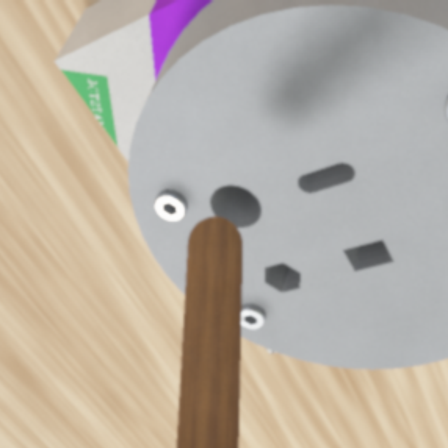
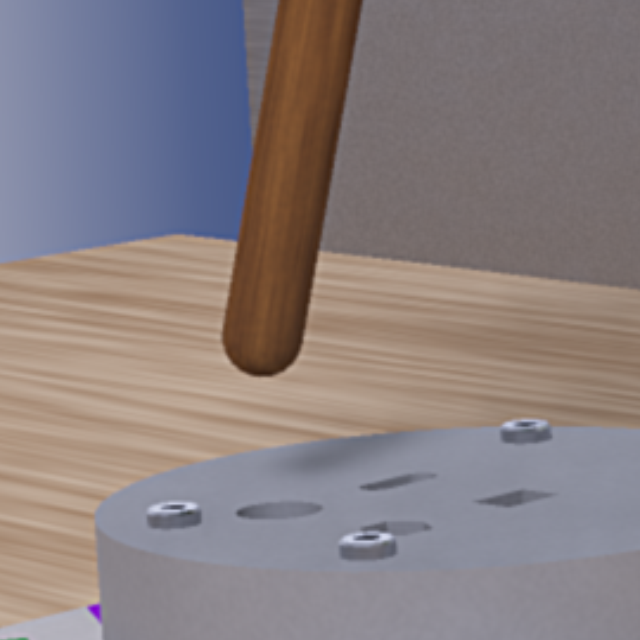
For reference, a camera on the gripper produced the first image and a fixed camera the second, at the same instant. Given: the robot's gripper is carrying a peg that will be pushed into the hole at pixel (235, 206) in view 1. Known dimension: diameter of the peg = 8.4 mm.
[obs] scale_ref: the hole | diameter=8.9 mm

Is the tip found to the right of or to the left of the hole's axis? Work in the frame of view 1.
left
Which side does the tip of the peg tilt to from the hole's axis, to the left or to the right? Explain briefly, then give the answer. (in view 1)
Tip at (216, 224)
30 mm back along its center line: (209, 393)
If it were straight, that would be at (162, 374)
The difference has a component of 50.8 px to the right
At about 7.4 px/mm, that's 50.8 / 7.4 = 6.9 mm
Its rear end leans asin(6.9 / 30) = 13° that way, so its tip points to the left
Answer: left
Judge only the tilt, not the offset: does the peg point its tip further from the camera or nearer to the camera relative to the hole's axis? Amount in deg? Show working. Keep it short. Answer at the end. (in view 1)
If it were straight, the peg would be seen about 44° from end-on
It's seen about 48° from end-on
Its rear end leans 48 - 44 = 4° further from the camera, so its tip points nearer to the camera
Answer: 4 degrees nearer
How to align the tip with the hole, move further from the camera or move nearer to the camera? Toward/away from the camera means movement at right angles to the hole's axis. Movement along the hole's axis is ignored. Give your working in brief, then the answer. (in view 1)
View 1: tip at (216, 224), hole at (235, 206)
View 2: tip at (255, 375), hole at (279, 510)
Let g be the gap along the axis, d the offset away from view 1's camera, and s the offset to the right in view 1
s ≈ -2.0 mm
In view 1 it looks 3.4 mm out along the axis: 0.68 g + 0.74 d + 0.01 s = 3.4
In view 2 it looks 14.0 mm out along the axis: 0.98 g - 0.2 d - 0.01 s = 14.0
Solving: g = 12.8 mm, d = -7.1 mm
Answer: further
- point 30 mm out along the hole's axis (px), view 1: (190, 340)
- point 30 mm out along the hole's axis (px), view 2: (261, 217)
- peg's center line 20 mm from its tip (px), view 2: (288, 186)
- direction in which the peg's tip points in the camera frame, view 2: [-0.17, 0.95, 0.25]
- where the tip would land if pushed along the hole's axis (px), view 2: (263, 497)
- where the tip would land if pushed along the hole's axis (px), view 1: (235, 170)
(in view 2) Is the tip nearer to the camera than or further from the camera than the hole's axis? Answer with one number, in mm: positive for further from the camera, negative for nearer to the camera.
7.3
